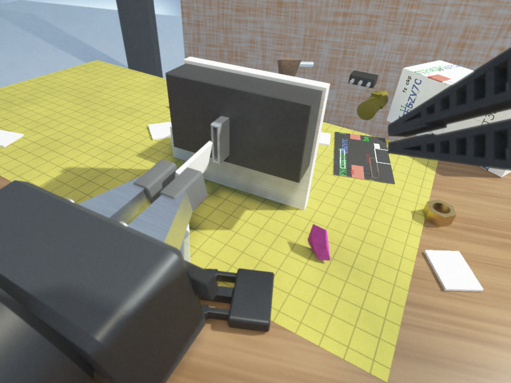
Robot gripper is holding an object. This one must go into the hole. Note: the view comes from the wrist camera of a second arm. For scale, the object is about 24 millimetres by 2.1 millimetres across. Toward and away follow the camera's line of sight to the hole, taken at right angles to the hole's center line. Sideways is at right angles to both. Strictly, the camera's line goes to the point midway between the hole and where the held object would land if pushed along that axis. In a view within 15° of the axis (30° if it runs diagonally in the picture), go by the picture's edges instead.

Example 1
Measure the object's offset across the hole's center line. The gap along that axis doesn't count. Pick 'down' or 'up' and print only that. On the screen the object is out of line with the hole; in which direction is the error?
down

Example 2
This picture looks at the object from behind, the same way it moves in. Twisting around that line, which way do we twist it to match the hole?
Counterclockwise.

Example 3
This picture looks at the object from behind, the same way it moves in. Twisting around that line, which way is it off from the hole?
Clockwise.

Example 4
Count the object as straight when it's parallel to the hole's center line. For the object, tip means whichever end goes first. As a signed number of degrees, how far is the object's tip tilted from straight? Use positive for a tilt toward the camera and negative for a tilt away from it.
+9°

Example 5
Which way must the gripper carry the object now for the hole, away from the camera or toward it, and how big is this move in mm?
Toward the camera, 2.0 mm.

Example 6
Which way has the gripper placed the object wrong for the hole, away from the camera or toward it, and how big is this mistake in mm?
Away from the camera, 2.0 mm.

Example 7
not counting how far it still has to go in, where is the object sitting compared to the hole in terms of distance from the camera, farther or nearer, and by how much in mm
farther, 2.0 mm

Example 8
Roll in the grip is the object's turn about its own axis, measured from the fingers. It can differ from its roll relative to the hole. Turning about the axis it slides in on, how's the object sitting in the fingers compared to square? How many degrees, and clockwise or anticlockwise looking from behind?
21 degrees clockwise

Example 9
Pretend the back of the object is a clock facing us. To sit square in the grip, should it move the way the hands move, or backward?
It should move backward, 21°.

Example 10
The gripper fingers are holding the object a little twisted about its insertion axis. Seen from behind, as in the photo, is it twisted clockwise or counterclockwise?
Clockwise
